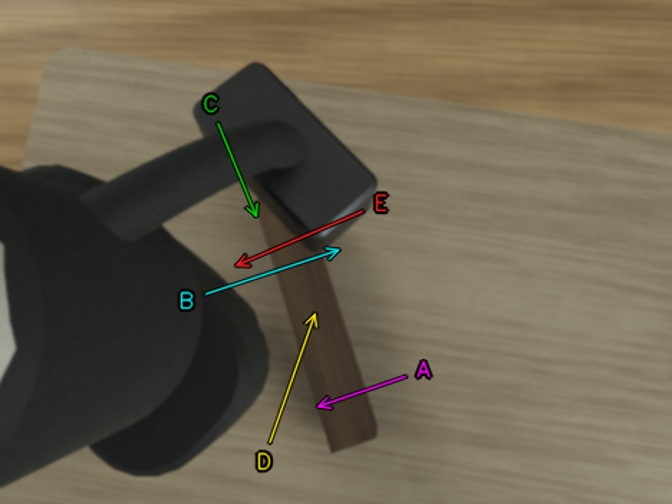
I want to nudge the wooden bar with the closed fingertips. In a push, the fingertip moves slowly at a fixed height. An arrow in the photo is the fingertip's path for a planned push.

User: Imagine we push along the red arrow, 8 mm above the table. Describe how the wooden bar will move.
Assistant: It slides, and turns counterclockwise by about 40° (seen from above).
